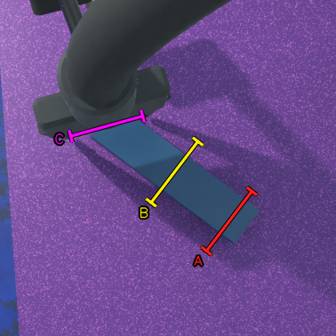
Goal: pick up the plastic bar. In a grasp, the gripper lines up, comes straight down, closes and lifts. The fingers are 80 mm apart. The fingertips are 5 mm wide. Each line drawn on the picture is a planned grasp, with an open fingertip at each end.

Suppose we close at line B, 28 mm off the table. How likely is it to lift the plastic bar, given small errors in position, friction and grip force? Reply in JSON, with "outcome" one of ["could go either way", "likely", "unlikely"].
{"outcome": "unlikely"}
